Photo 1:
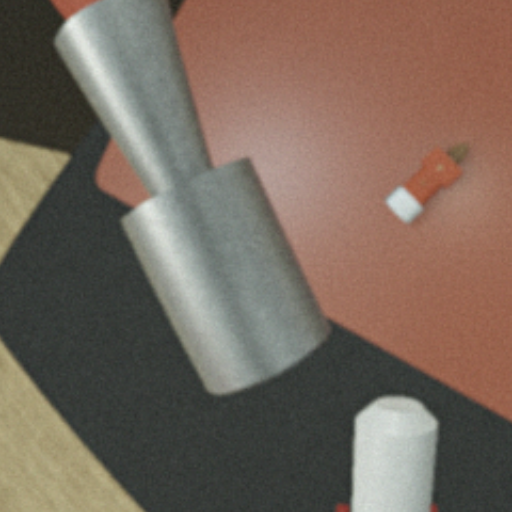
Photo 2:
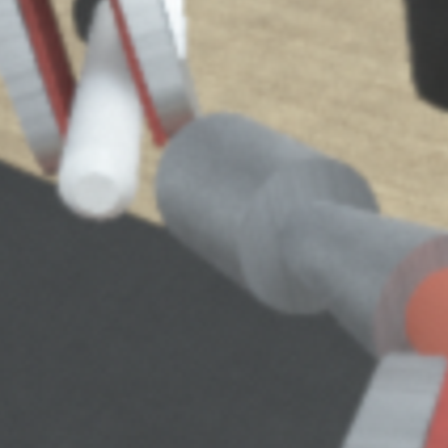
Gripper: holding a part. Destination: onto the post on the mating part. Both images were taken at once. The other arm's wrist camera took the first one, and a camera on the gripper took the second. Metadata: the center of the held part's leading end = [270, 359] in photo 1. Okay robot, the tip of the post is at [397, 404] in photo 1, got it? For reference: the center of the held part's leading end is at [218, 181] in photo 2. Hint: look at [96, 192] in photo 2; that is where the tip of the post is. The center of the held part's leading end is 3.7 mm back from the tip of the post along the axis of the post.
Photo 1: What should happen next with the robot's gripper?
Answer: Swing the part's back end 26.9° right and 2.8° away from the camera, pivoting on its leading end. Shift the part 12 mm right and 1 mm toward the camera. Then push it straight on.
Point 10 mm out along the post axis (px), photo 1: [403, 302]
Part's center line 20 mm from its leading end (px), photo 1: [177, 171]
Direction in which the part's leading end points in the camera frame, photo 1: [0.40, 0.87, 0.28]
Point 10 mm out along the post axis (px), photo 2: [88, 248]
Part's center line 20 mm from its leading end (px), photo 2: [323, 244]
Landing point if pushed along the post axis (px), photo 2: [218, 162]
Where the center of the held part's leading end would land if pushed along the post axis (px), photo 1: [270, 396]

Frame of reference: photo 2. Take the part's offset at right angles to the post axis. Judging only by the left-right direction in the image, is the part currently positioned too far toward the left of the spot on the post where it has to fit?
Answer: No

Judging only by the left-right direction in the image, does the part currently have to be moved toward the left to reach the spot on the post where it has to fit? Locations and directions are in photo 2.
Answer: Yes
